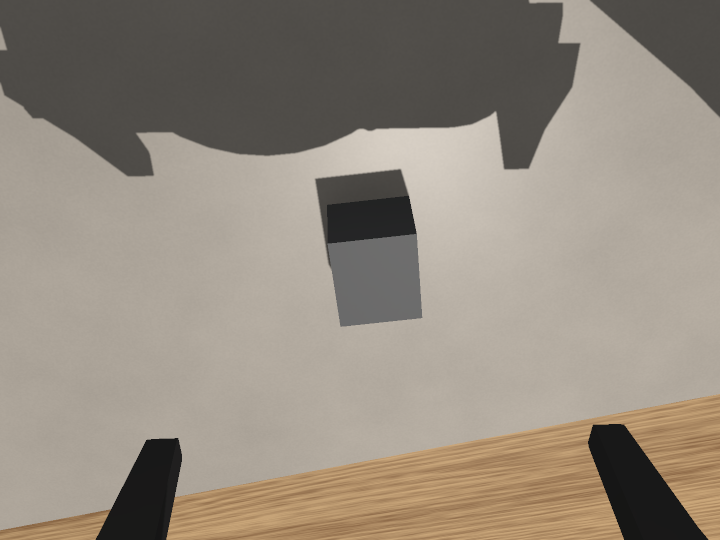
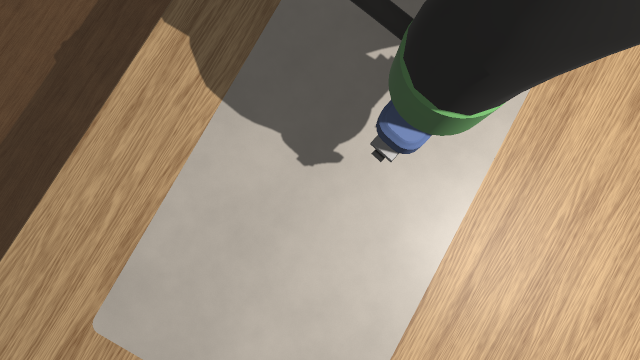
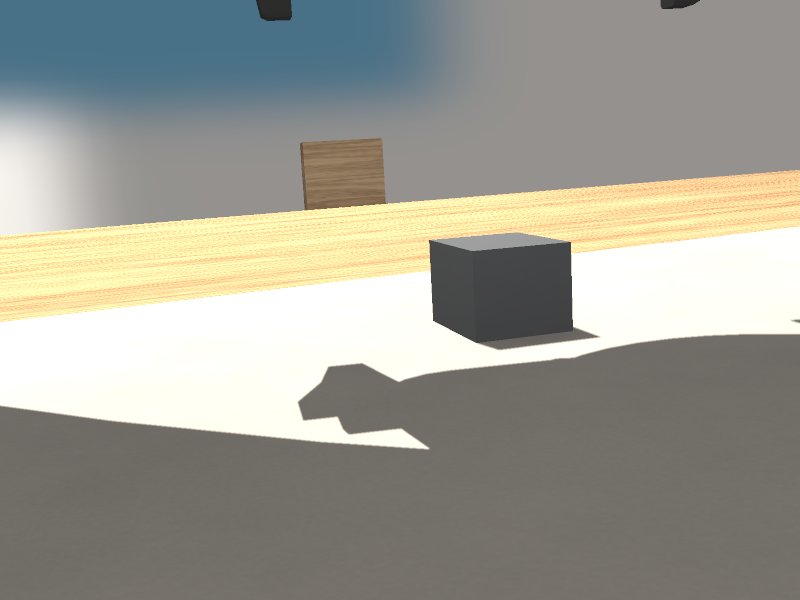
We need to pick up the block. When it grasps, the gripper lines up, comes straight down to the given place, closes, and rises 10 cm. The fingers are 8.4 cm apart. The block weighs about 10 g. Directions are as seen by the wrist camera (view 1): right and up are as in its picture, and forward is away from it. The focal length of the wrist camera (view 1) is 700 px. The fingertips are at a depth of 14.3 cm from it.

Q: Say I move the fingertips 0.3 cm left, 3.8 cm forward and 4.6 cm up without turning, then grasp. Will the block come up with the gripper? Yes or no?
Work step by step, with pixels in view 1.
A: Open fingertips: (206, 229) and (530, 222)
Their height above the table: 1.0 cm
Way in: clear.
The fingers overlap it by 0.9 cm from their tips.
Width at the pads: 2.2 cm
Once gripped, the pads press on it head-on.
Weight: about 10 g
Center of mass: (374, 261), 1.2 cm horizontally from the middle of where it's gripped
The pads can hold that.
Answer: Yes
